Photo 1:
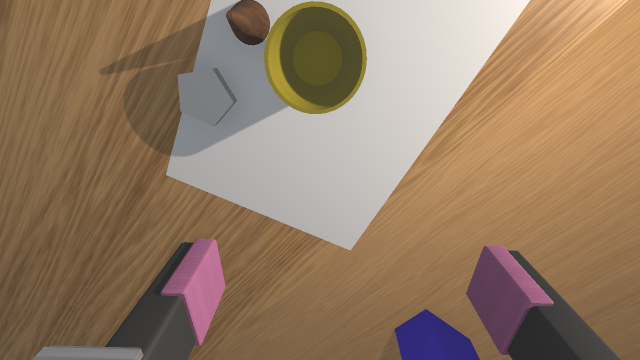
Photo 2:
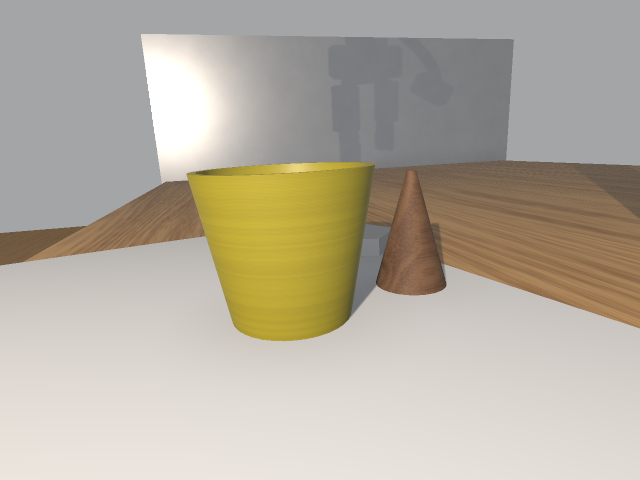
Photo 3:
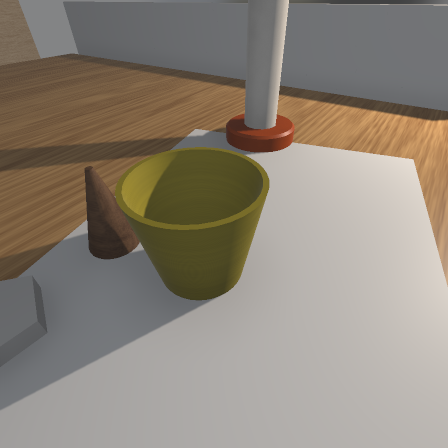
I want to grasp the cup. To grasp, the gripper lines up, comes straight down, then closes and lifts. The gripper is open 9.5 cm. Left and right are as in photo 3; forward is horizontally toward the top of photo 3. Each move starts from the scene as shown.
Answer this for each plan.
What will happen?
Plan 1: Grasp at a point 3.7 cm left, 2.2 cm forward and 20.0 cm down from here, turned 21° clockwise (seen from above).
It slips out as the fingers close.
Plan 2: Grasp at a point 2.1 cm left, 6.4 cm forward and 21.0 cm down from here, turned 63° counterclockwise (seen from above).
It's held firmly, and lifts cleanly.
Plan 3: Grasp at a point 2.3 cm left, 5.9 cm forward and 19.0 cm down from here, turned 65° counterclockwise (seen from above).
It's held firmly, and lifts cleanly.
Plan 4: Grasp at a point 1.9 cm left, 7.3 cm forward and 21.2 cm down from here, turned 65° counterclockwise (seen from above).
A finger hits the cup on the way in.
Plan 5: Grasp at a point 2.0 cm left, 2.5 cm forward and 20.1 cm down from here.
It slips out as the fingers close.
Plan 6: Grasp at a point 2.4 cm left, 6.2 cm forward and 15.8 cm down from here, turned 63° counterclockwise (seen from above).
The fingers miss it, and close on air.
